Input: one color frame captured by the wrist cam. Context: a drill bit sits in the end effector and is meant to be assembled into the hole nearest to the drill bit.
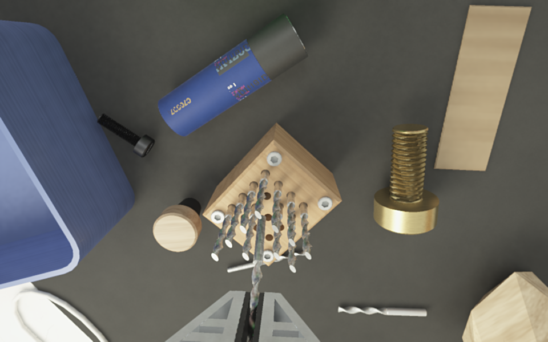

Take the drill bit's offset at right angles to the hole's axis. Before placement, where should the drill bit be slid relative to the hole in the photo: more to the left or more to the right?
It should be slid more to the right.
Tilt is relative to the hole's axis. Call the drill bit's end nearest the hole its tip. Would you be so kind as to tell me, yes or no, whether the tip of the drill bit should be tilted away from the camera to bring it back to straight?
Yes
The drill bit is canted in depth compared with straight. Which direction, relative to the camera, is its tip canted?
Toward the camera
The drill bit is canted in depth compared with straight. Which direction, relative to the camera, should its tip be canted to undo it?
Away from the camera
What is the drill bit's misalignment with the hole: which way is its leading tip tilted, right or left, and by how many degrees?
Left, 2.7 degrees
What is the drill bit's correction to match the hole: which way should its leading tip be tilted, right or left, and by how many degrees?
Right, 2.7 degrees
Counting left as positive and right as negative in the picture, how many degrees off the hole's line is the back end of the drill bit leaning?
-2.7°
